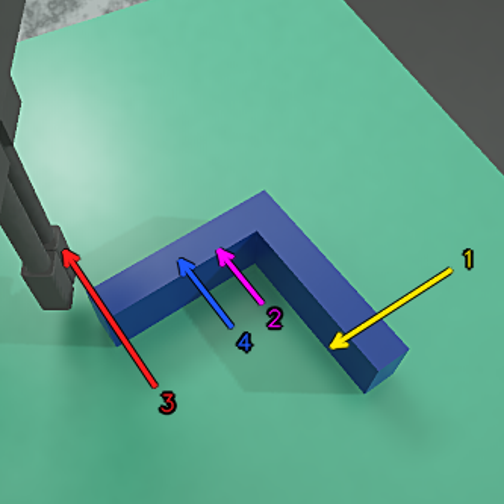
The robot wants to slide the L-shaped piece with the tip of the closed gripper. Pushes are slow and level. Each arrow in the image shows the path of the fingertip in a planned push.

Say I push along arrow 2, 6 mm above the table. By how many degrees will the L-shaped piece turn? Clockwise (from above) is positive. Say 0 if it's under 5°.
0
